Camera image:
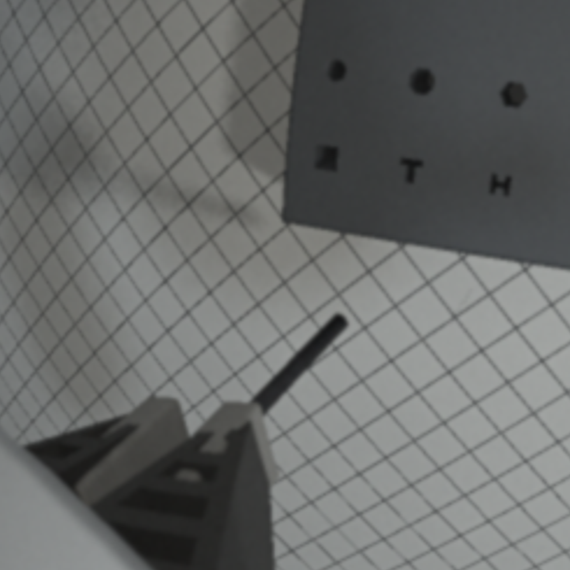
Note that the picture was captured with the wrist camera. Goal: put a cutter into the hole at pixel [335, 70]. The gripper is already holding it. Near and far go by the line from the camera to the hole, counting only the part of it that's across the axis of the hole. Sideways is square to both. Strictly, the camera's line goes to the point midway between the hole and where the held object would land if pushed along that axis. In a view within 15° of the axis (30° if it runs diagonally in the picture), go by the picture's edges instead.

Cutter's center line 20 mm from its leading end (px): [276, 388]
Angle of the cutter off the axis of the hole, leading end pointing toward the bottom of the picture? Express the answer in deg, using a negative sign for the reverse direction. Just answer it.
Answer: -6
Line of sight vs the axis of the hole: 21 deg
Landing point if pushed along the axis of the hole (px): [347, 313]
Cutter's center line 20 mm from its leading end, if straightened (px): [300, 365]
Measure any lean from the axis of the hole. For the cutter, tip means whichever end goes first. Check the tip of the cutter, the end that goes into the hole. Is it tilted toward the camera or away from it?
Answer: Toward the camera
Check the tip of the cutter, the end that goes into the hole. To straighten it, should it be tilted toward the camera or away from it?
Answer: Away from it
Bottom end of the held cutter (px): [342, 319]
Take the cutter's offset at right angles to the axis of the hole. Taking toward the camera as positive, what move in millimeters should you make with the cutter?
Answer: 20 mm
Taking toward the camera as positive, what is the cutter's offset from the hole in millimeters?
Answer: -20 mm
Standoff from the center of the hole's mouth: 3 mm
